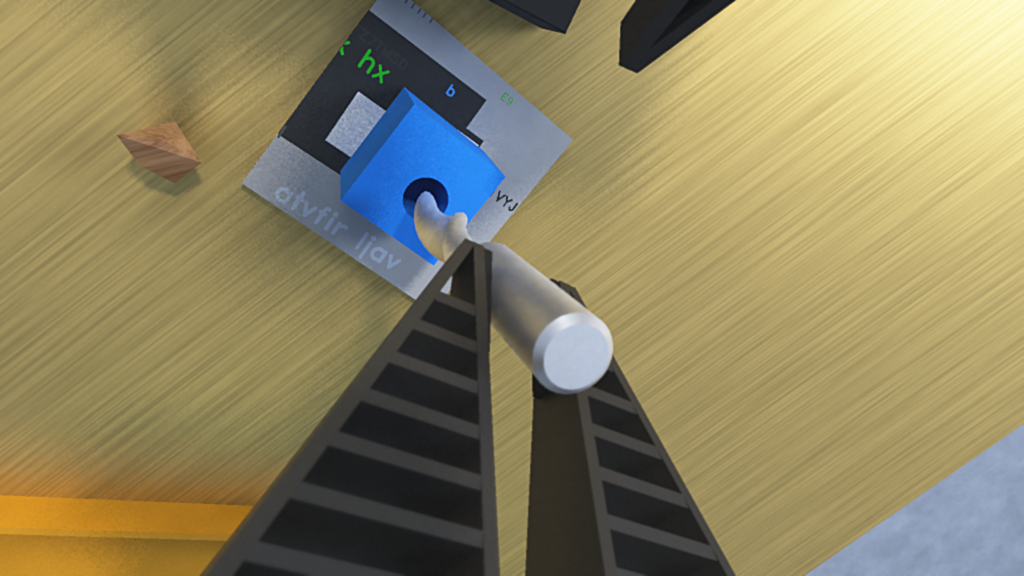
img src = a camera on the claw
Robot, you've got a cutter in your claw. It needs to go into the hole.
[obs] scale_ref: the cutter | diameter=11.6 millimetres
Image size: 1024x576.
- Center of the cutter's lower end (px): (427, 214)
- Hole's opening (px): (425, 199)
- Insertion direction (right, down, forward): [-0.21, -0.37, 0.91]
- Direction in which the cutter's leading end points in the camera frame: [-0.31, -0.29, 0.91]
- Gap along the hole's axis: 10.1 mm
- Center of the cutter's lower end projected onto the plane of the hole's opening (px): (423, 203)
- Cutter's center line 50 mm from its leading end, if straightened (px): (456, 290)
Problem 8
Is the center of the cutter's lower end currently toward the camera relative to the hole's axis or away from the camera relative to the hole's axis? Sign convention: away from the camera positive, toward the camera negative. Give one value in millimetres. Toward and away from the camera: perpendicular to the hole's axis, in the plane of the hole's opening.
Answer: 0.7
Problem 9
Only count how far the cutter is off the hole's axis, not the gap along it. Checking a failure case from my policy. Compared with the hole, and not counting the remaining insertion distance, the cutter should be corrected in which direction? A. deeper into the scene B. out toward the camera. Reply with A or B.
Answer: B
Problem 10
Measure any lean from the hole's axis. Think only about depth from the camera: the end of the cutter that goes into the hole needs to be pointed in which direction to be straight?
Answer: Toward the camera
